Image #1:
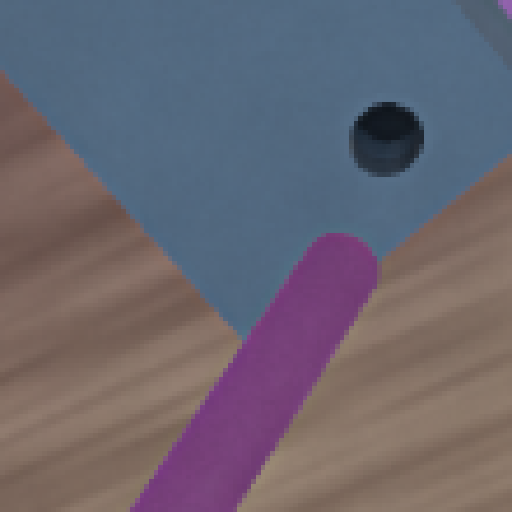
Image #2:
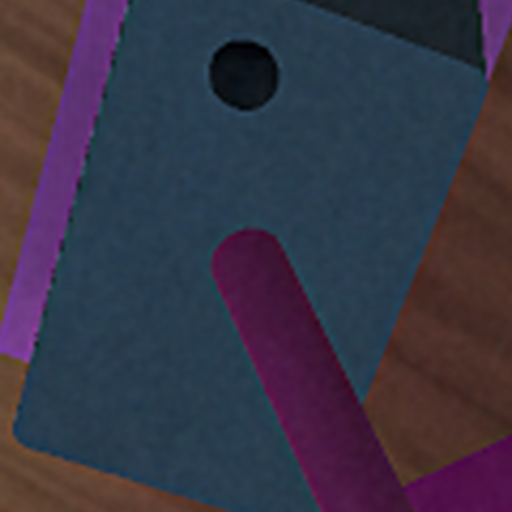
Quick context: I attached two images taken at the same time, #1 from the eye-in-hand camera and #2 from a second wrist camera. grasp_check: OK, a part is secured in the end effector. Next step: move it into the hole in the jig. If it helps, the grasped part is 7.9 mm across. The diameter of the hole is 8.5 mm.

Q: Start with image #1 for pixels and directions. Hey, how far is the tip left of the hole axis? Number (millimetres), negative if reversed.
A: 3.1

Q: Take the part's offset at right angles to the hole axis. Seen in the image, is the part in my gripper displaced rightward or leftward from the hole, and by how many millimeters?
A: Leftward, 3.1 mm

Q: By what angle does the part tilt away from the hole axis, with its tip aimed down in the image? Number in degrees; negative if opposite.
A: -13

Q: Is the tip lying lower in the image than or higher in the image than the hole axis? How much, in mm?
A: 1.3 mm lower
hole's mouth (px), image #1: [386, 140]
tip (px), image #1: [341, 268]
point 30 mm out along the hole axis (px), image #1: [378, 214]
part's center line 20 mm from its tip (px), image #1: [273, 372]
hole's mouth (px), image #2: [244, 75]
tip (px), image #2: [247, 262]
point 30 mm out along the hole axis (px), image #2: [230, 180]
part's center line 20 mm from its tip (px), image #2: [301, 374]
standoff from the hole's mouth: 45.0 mm
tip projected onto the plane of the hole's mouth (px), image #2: [265, 94]
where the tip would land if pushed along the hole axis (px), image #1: [357, 150]
